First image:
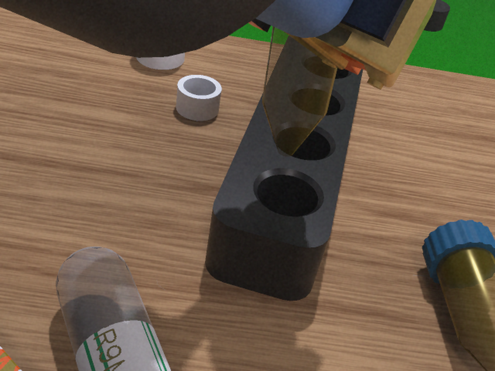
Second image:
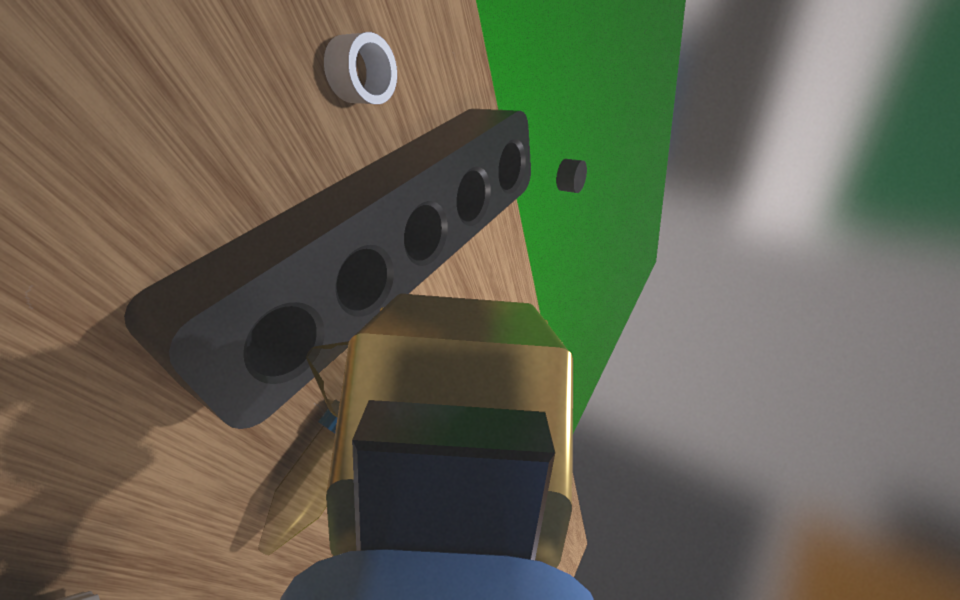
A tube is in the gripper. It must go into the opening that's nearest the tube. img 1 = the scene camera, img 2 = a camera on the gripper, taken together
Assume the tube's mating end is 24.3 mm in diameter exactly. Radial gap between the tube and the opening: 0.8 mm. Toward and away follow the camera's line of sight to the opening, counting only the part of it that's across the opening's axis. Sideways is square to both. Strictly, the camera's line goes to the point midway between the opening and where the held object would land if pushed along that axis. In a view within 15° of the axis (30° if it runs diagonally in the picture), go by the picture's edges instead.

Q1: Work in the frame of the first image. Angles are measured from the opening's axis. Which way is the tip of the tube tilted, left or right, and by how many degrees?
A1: Right, 2 degrees
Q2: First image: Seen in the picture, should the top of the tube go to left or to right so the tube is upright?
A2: right
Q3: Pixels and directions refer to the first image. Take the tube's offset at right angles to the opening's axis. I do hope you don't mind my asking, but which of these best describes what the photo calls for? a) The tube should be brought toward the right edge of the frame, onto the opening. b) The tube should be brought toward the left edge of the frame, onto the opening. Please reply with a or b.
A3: a
